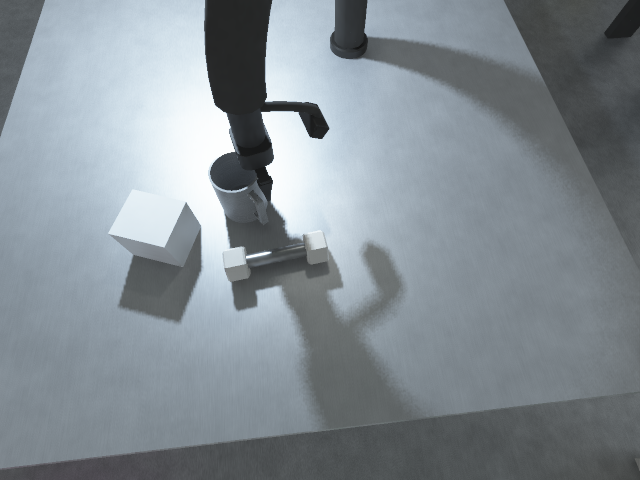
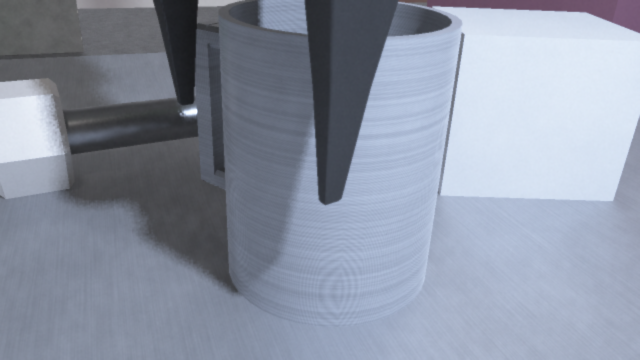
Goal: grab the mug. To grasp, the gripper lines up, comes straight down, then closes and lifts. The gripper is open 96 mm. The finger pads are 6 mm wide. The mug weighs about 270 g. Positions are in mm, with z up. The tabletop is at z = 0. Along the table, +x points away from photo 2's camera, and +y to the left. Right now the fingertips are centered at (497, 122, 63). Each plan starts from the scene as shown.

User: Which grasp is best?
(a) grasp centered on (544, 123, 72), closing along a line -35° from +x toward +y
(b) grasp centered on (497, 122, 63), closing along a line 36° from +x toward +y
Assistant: (a)

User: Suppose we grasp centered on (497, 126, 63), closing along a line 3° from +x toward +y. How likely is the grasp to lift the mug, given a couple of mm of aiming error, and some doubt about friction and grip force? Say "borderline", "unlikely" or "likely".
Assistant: unlikely

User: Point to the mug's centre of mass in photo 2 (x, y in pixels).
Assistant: (319, 163)

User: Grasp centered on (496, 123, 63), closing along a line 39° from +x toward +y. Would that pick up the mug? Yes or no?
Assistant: No

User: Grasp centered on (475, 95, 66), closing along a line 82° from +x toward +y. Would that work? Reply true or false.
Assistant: false

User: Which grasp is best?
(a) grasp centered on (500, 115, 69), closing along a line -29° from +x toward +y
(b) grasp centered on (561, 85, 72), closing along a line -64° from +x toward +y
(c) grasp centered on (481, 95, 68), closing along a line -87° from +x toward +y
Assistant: (a)

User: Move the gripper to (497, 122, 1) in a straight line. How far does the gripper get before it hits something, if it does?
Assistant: About 27 mm
